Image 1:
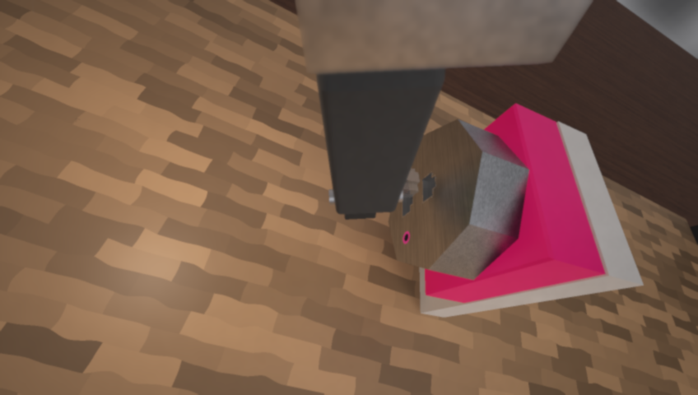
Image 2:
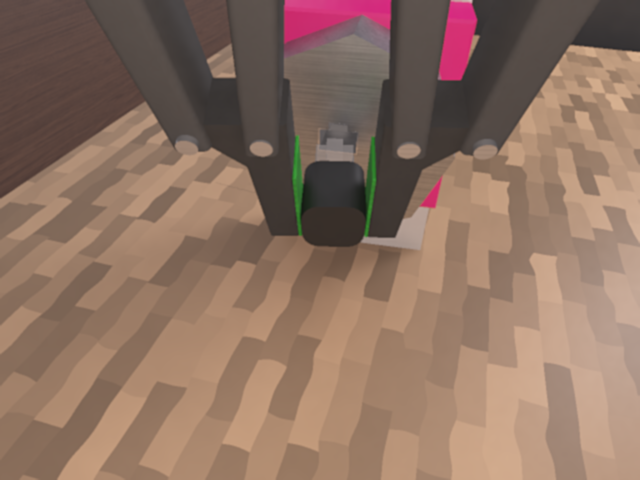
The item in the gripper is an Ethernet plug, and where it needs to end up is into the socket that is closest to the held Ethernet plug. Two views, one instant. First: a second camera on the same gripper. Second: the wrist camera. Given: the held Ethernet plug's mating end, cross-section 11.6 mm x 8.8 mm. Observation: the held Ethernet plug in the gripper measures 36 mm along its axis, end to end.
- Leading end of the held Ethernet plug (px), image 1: (413, 183)
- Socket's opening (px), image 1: (427, 187)
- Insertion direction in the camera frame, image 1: [0.92, 0.26, 0.29]
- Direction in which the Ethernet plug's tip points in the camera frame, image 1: [0.94, 0.11, 0.31]
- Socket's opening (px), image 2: (337, 141)
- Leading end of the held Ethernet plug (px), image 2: (334, 153)
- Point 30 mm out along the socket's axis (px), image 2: (322, 189)
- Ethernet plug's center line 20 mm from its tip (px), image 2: (333, 190)
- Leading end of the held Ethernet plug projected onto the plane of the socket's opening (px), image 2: (337, 143)
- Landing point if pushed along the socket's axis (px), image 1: (426, 187)

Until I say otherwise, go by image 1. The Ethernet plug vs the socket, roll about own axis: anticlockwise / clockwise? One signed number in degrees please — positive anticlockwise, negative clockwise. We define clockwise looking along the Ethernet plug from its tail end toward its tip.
1

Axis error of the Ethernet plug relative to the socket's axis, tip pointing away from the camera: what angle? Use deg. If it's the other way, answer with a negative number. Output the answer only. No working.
2

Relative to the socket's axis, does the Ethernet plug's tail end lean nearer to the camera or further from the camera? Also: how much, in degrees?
2° nearer

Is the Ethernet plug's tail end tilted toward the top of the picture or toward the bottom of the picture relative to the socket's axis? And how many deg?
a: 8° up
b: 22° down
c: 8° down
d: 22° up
c

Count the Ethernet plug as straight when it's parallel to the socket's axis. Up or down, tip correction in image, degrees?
Down 8°

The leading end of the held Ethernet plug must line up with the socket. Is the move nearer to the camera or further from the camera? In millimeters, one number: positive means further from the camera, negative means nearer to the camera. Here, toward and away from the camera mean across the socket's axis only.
-0.5
